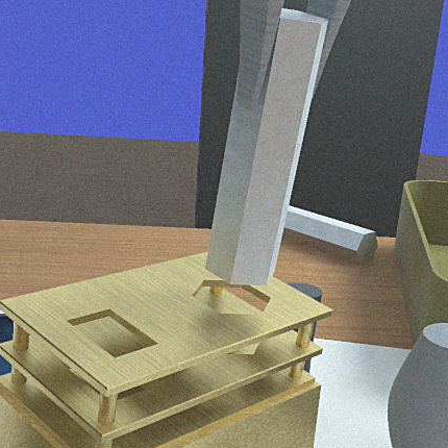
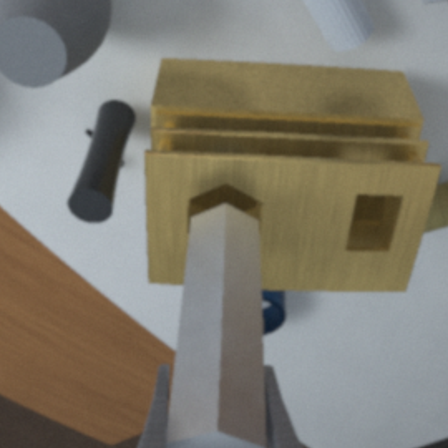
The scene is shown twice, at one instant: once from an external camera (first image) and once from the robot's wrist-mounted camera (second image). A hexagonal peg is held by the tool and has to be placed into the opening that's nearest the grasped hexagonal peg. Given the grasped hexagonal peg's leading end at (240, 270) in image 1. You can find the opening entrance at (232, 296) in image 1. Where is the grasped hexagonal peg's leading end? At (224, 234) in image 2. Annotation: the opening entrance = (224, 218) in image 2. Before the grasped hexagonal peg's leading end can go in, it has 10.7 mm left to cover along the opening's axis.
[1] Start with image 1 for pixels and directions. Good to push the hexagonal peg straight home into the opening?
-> Yes. It's lined up and straight, so guide it straight in.
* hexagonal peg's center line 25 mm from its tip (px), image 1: (253, 201)
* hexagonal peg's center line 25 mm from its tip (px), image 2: (222, 286)
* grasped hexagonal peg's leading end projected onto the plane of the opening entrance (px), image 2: (224, 215)
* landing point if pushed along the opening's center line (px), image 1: (234, 298)
